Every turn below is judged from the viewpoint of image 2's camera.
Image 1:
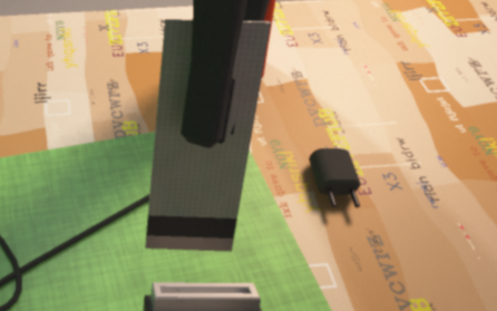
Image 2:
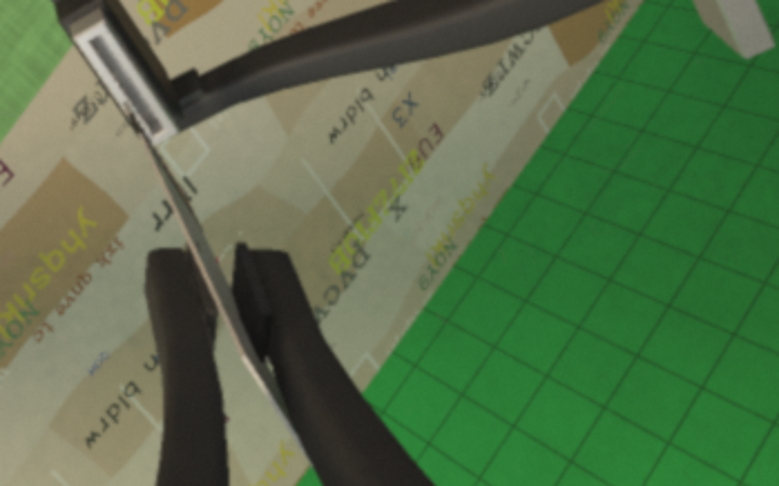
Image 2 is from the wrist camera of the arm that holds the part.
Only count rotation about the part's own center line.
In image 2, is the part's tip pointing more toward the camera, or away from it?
Away
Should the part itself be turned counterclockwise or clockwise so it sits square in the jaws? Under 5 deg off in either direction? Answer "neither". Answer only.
Clockwise
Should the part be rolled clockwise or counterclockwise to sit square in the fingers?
Clockwise
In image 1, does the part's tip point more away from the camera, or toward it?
Away
